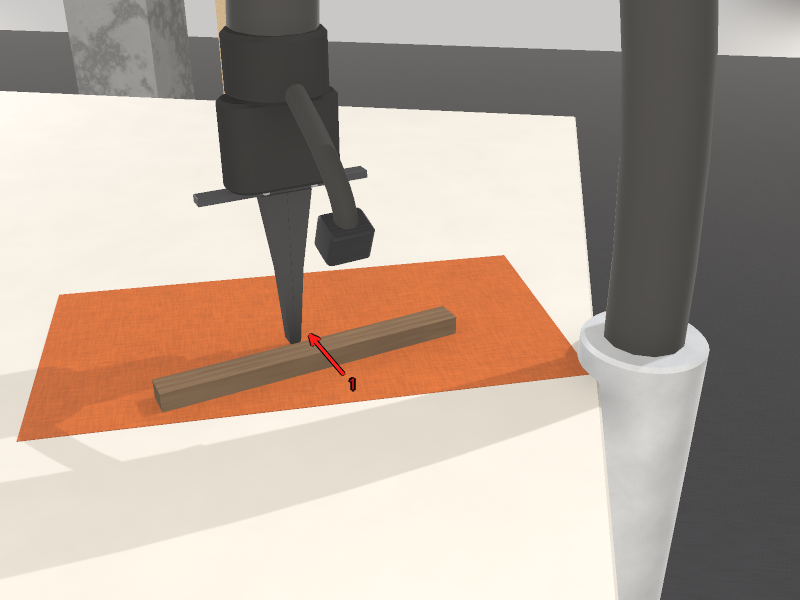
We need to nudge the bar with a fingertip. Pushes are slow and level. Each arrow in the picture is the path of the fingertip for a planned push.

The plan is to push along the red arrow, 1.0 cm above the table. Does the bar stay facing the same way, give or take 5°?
No
